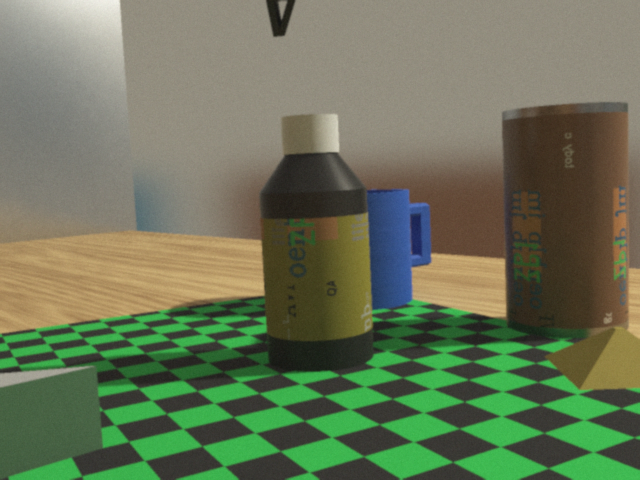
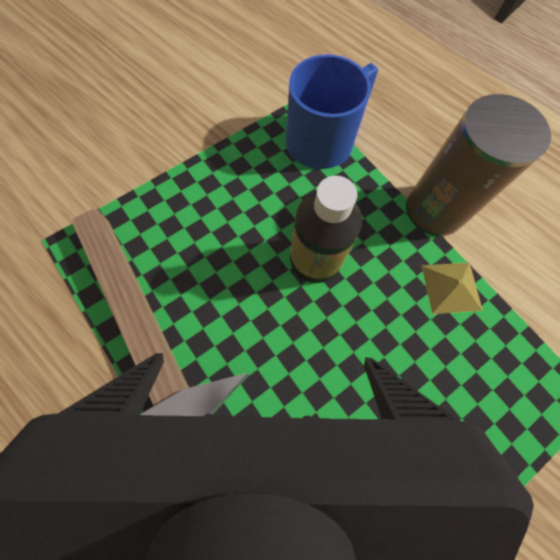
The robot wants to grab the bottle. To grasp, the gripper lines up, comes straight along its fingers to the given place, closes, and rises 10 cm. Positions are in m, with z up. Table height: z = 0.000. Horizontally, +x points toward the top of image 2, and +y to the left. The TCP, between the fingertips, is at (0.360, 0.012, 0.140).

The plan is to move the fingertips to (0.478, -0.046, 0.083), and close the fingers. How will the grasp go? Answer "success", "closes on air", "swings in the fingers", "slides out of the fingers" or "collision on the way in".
success

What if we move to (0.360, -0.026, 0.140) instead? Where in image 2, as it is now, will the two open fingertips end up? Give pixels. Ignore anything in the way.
(235, 357) and (434, 361)

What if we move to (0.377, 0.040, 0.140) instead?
(115, 326) and (311, 331)

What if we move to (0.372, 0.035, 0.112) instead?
(142, 342) and (315, 345)

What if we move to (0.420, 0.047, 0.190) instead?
(66, 209) and (305, 215)

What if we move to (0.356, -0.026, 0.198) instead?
(219, 351) and (505, 356)

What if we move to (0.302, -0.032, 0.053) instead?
(251, 453) and (400, 455)

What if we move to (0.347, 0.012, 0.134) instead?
(163, 383) and (363, 387)

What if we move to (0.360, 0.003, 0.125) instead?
(186, 360) and (372, 364)
